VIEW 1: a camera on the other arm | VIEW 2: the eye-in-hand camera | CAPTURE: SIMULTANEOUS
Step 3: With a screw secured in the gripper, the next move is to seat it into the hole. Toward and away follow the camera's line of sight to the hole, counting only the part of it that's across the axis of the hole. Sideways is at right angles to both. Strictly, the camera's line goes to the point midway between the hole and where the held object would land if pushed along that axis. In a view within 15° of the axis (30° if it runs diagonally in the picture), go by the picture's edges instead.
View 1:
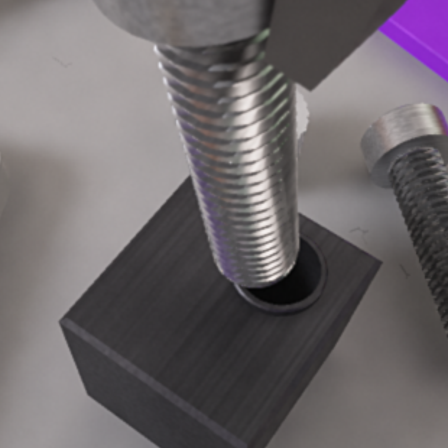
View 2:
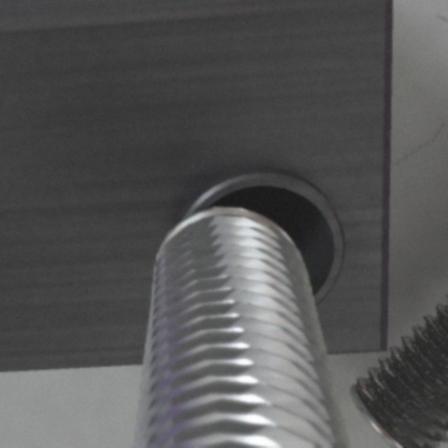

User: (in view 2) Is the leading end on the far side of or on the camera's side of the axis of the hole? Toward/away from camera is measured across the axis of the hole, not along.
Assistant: camera's side
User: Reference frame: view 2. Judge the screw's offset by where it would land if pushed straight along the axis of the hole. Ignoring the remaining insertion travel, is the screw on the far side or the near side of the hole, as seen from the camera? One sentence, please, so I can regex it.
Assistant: It is on the near side.
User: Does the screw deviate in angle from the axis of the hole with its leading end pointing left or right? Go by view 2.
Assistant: right
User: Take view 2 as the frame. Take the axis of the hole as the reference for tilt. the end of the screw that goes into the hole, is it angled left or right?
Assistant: right
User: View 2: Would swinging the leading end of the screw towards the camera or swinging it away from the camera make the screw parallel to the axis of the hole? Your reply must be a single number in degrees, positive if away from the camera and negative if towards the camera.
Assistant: -9
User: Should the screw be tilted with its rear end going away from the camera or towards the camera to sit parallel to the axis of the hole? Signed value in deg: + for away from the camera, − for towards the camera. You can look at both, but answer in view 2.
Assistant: 9
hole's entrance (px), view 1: (279, 267)
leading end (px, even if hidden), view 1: (255, 250)
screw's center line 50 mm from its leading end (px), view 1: (227, 61)
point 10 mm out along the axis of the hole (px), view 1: (286, 241)
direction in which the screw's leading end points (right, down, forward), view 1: [0.16, 0.35, 0.92]
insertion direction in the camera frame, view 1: [-0.01, 0.42, 0.91]
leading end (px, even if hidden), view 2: (229, 275)
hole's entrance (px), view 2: (259, 253)
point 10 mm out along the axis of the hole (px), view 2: (280, 298)
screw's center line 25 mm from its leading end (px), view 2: (236, 398)
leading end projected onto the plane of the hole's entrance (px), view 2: (211, 229)
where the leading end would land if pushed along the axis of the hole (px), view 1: (250, 277)
